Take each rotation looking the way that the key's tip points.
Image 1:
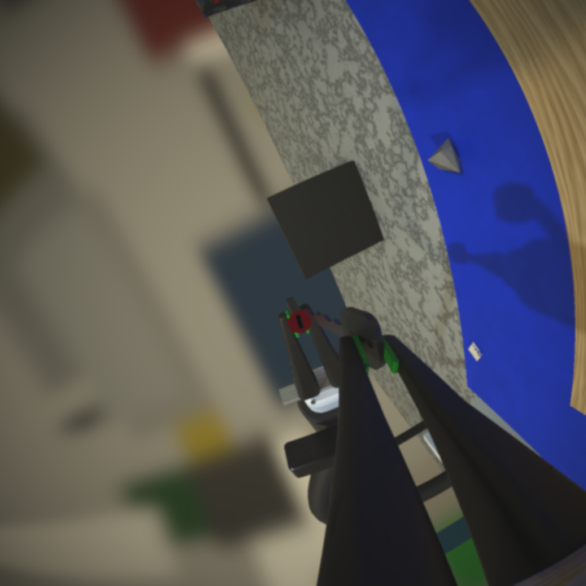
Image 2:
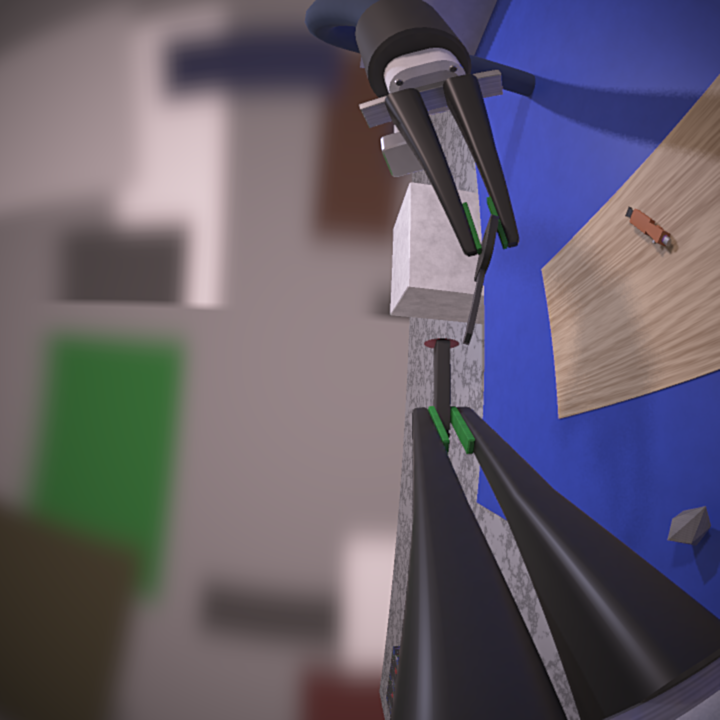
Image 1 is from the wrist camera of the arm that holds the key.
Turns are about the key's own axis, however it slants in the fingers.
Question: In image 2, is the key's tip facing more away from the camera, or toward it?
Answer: Toward
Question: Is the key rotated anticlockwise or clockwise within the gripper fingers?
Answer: Anticlockwise
